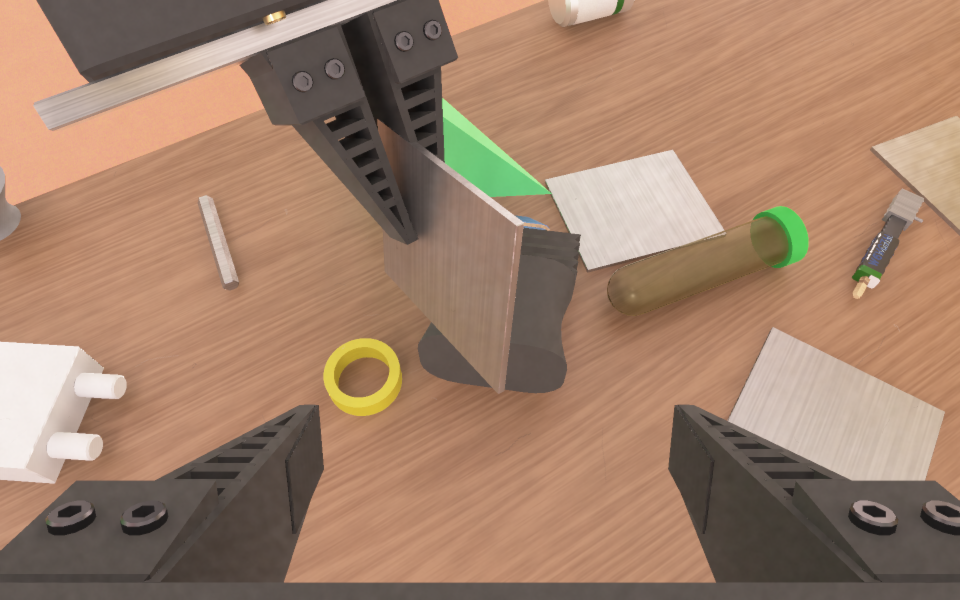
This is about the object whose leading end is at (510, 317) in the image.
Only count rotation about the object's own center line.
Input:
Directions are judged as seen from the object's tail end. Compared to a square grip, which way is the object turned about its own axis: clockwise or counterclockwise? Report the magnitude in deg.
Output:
counterclockwise, 13 degrees
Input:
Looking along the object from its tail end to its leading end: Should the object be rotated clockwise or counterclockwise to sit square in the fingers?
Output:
clockwise
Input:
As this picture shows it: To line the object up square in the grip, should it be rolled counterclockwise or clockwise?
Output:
counterclockwise
